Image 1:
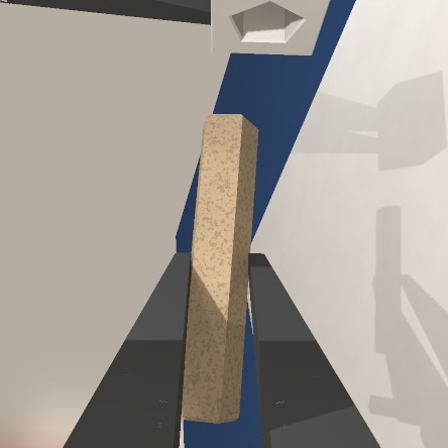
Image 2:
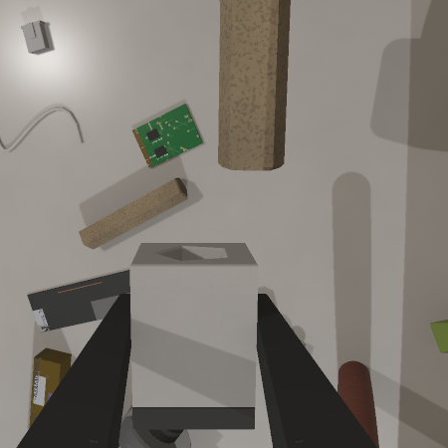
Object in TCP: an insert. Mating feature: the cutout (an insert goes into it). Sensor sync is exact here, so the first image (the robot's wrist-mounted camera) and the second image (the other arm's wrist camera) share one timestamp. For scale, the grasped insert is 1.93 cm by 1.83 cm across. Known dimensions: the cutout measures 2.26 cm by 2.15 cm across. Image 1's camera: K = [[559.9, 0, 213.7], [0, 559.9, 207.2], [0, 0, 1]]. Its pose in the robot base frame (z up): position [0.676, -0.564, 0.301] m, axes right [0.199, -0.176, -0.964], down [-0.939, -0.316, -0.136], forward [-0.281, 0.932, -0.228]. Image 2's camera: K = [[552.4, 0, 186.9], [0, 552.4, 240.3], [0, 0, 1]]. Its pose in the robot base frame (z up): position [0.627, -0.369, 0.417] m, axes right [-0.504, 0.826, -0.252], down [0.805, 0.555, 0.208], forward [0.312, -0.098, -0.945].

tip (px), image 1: (229, 122)
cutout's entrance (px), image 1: (266, 25)
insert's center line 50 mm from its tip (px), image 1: (216, 271)
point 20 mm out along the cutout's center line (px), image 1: (265, 82)
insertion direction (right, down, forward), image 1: [0.04, -0.97, 0.25]
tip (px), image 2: (250, 168)
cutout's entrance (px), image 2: (193, 252)
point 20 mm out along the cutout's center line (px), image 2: (193, 189)
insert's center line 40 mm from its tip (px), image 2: (254, 20)
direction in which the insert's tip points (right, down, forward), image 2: [0.00, 0.98, 0.22]
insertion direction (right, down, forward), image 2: [0.00, 0.98, 0.17]
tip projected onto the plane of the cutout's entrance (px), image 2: (248, 259)
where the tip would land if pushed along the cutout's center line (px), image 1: (231, 50)
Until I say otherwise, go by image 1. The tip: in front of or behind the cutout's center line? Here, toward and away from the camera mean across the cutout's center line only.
behind
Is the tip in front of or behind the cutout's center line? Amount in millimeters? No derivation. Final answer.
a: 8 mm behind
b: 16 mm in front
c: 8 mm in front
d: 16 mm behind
d
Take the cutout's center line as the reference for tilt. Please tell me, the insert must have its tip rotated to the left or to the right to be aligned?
To the left.
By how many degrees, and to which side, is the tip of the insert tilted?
2.6° to the right
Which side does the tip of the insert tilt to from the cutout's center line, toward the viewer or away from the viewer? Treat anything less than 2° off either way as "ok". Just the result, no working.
ok
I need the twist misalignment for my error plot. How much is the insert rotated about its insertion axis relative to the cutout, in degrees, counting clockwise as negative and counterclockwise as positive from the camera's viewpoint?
-24.3°
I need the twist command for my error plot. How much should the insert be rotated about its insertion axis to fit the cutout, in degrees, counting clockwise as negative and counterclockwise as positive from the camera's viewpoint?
24.3°
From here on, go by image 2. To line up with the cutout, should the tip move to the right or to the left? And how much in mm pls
left, 17 mm
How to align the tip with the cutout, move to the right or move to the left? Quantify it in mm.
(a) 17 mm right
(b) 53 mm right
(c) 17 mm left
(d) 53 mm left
c
